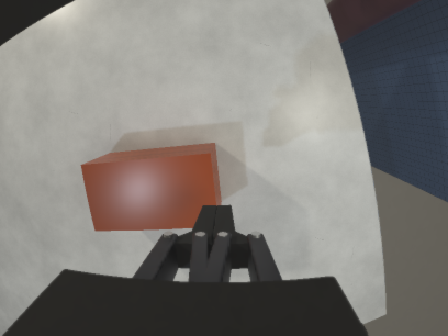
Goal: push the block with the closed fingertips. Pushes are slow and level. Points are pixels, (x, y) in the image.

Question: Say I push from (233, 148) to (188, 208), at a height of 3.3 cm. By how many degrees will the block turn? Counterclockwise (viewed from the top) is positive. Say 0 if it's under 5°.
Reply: -27
